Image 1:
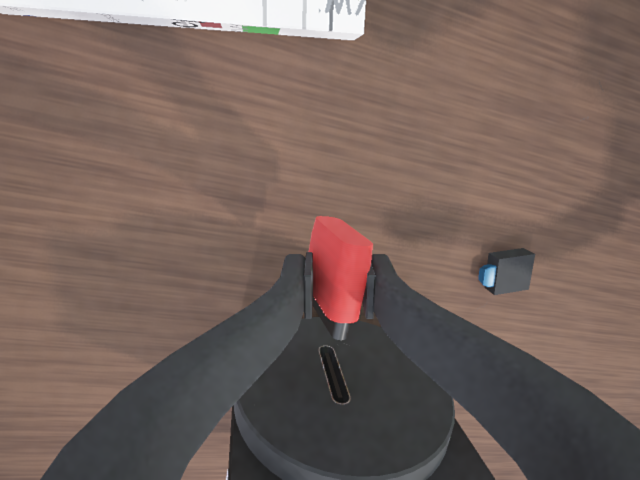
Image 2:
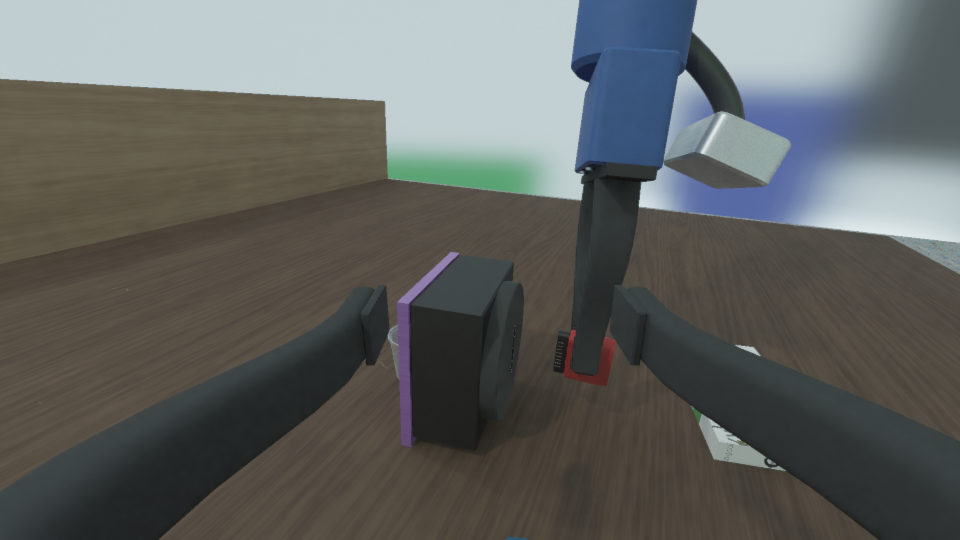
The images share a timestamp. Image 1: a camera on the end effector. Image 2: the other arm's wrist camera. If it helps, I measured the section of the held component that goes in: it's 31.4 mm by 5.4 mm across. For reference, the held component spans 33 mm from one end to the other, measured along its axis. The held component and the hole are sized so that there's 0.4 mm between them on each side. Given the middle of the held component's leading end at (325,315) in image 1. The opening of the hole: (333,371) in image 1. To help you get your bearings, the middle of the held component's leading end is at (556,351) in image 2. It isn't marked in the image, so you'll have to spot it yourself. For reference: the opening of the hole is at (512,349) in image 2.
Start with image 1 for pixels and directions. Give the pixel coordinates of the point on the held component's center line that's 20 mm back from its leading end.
(335,265)
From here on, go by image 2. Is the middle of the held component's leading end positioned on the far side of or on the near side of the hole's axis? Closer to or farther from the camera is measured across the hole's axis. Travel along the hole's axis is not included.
Far side
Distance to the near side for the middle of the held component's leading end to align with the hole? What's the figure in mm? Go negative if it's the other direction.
5
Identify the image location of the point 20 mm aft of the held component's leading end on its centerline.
(588,358)
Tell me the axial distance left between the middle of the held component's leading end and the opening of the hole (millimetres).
26 mm
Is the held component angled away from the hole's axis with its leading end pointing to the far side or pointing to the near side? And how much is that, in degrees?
Far side, 3 deg
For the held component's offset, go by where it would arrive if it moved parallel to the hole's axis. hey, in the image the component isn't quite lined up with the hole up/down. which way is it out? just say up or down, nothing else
up
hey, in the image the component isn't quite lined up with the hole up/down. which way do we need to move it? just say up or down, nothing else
down
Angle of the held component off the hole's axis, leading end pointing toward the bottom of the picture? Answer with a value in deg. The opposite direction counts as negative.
-3
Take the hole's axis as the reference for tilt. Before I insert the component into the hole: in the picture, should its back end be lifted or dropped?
Lifted
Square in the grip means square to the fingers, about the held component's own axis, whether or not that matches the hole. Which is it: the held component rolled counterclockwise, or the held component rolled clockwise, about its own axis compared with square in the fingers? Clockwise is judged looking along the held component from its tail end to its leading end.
Counterclockwise
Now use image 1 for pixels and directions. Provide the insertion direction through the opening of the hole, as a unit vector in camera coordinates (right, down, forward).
[-0.10, 0.94, 0.34]
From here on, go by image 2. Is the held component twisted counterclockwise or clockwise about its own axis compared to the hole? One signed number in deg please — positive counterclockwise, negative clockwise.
9
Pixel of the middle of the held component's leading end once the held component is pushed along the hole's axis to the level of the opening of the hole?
(514,344)
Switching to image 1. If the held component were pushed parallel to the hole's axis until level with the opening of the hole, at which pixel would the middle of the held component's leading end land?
(317,373)
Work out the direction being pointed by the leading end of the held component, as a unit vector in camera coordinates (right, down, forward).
[-0.17, 0.94, 0.29]
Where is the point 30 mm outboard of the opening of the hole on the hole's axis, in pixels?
(342,305)
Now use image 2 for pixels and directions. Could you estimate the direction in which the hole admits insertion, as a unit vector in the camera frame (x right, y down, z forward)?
[-0.97, -0.13, 0.23]
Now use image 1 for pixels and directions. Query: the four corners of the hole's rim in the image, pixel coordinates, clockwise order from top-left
(318,346), (332,346), (351,402), (334,403)
